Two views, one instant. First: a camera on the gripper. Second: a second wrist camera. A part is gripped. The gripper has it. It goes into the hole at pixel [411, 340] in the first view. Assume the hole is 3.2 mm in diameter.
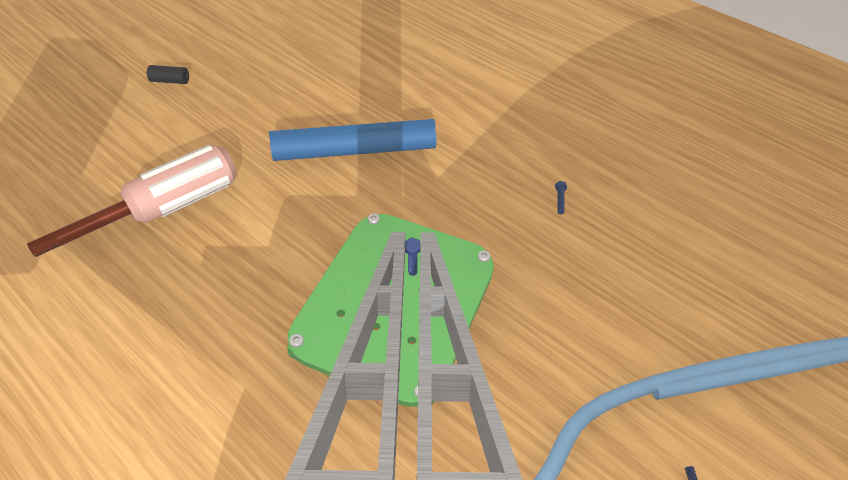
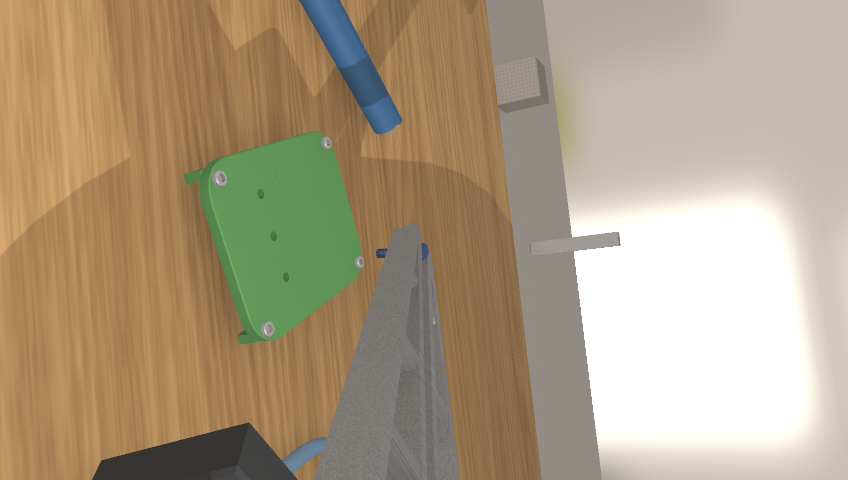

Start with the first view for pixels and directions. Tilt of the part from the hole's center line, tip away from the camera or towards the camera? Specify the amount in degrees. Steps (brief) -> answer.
Tip at (412, 272)
10 mm back along its center line: (412, 256)
If it were straight, that would be at (412, 252)
The difference has a component of 3.1 px towards the camera
At about 2.58 px/mm, that's 3.1 / 2.58 = 1.2 mm
Its tail end leans asin(1.2 / 10) = 7° that way, so its tip points away from the camera
Final answer: 7° away
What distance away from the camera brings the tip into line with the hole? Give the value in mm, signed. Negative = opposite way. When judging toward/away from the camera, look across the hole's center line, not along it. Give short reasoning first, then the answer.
The first view: tip at (412, 272), hole at (411, 340)
The second view: tip at (378, 253), hole at (286, 277)
Let g be the gap along the axis, d the offset away from the first view's camera, and s the offset to the right in the first view
s ≈ 0.3 mm
In the first view it looks 21.5 mm out along the axis: 0.5 g + 0.87 d = 21.5
In the second view it looks 28.7 mm out along the axis: 0.8 g + 0.46 d + 0.39 s = 28.7
Solving: g = 32.1 mm, d = 6.2 mm
Final answer: -6.2
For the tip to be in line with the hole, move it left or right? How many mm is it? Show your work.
Tip at (412, 272), hole at (411, 340)
Gap along the axis ≈ 32.3 mm
Pushed straight in, it lands at (412, 325)
Its miss has a component of 0.7 px right
Scale that way ≈ 2.81 px/mm
Offset = 0.7 / 2.81 = 0.2 mm
Final answer: 0.2 mm left
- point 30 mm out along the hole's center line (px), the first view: (412, 292)
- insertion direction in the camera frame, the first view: [-0.02, 0.63, 0.78]
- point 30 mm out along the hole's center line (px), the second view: (365, 267)
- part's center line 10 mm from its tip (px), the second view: (405, 252)
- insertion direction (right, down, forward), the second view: [-0.90, 0.12, 0.42]
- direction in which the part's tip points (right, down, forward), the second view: [-0.86, 0.05, 0.50]
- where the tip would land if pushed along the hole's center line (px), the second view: (293, 264)
